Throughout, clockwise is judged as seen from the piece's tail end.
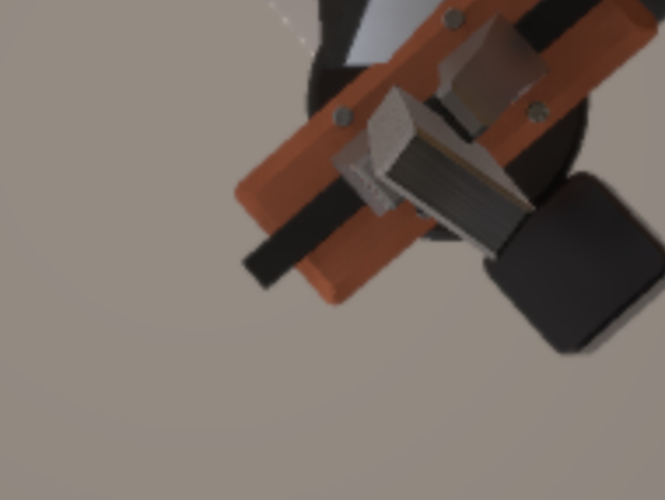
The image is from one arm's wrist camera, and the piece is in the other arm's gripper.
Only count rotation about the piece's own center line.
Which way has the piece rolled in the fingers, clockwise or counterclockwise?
Clockwise
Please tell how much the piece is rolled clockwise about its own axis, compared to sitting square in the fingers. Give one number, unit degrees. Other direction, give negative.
+12
